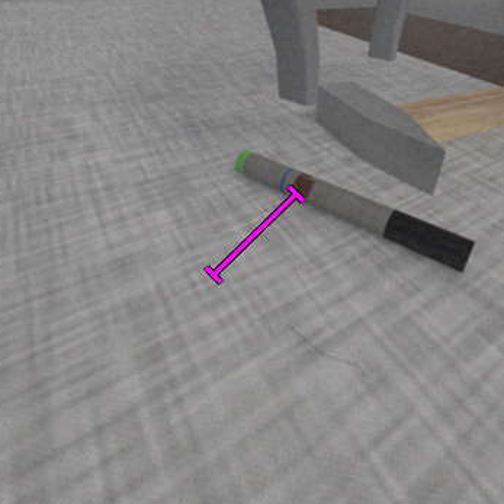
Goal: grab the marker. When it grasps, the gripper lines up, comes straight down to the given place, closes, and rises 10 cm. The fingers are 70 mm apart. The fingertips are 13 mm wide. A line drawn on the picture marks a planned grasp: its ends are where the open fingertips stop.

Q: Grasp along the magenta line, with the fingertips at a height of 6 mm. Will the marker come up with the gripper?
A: No.
